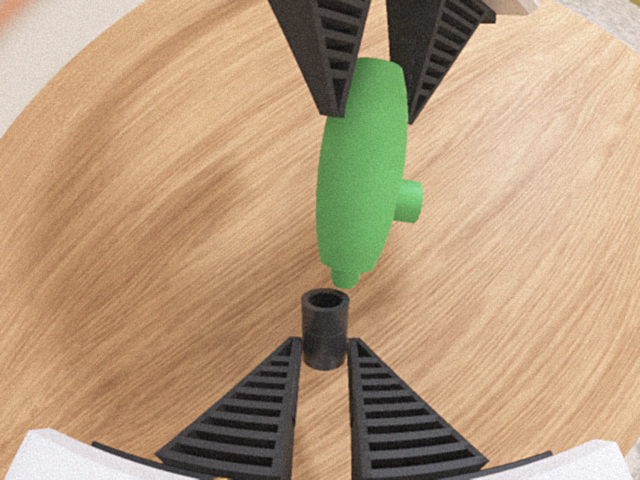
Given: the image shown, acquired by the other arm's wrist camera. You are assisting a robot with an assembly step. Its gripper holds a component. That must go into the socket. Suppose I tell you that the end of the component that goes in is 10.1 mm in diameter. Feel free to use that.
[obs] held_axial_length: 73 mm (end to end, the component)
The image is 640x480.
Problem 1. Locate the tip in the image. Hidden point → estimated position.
(343, 285)
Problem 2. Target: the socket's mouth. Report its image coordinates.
(325, 299)
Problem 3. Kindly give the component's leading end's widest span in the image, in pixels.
20 px
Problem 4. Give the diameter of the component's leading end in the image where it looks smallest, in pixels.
7 px
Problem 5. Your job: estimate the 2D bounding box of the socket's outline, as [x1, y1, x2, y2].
[309, 291, 341, 307]
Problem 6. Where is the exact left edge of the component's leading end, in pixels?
(333, 283)
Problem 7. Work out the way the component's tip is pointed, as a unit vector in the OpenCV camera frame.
[-0.12, 0.96, 0.25]
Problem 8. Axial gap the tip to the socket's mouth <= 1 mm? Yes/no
Yes
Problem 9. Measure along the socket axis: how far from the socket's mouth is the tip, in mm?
1 mm
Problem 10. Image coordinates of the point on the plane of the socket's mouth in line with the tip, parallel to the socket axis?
(343, 287)
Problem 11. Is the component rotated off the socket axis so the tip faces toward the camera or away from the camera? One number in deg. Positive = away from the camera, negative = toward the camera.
-4
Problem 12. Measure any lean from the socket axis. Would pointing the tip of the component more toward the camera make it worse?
Yes
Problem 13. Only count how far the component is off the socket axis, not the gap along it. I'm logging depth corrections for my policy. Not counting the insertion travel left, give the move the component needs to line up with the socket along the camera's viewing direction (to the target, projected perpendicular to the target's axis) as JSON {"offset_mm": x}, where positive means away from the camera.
{"offset_mm": -9}
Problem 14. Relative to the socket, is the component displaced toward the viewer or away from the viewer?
Away from the viewer
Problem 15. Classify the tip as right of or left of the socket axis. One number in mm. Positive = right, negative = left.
6
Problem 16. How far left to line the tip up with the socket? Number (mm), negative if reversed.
6
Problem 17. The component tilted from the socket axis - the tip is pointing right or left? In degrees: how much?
Left, 6°
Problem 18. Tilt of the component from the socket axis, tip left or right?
Left
